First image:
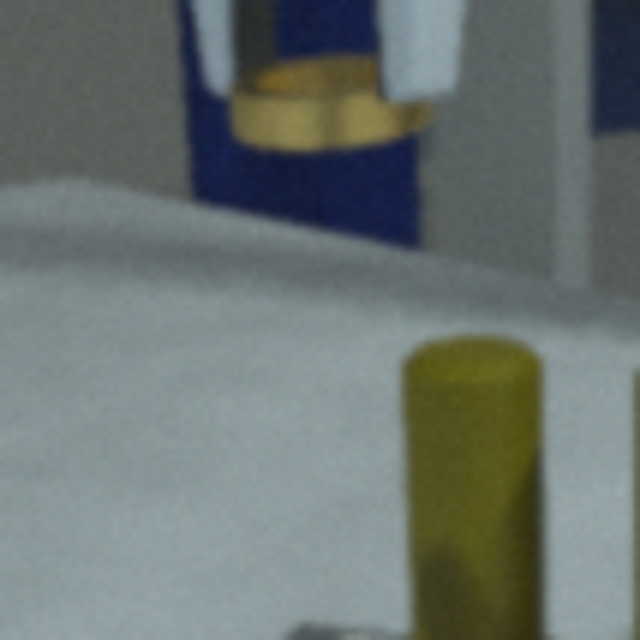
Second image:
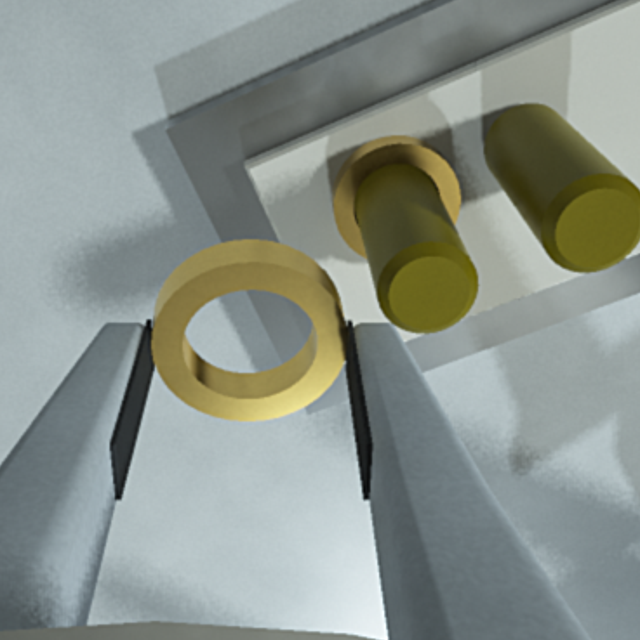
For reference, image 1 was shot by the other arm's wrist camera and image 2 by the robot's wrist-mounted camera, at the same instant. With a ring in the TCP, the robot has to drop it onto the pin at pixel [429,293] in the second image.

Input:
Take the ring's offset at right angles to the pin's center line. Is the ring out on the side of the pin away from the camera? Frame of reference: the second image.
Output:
No
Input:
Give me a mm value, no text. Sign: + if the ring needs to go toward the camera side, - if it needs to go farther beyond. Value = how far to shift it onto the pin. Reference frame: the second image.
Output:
-14.4
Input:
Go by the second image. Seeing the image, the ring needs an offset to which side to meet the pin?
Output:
The right
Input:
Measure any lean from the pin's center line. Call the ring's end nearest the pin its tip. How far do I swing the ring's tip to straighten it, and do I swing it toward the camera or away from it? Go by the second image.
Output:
7°, away from the camera
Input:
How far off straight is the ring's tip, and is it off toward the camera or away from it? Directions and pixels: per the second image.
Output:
7°, toward the camera
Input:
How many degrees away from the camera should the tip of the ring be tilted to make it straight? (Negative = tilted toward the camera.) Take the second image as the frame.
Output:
7°
